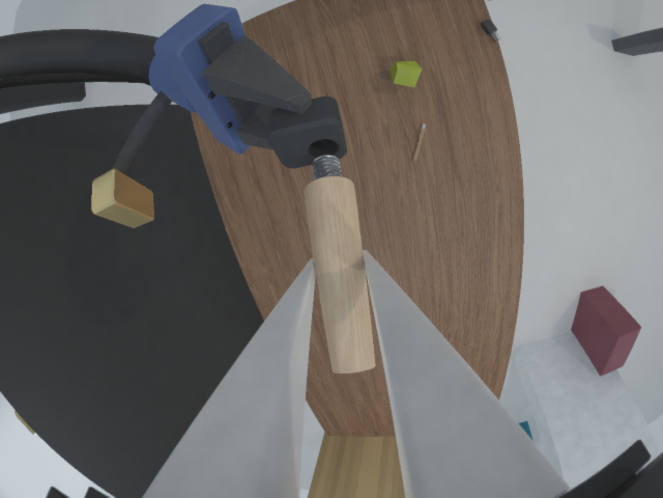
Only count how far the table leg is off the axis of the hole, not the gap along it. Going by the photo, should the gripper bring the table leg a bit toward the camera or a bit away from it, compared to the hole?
A bit toward the camera, 4.9 mm.
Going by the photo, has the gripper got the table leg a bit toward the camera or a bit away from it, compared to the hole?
A bit away from the camera, 4.9 mm.
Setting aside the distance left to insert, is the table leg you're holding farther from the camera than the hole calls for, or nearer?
Farther
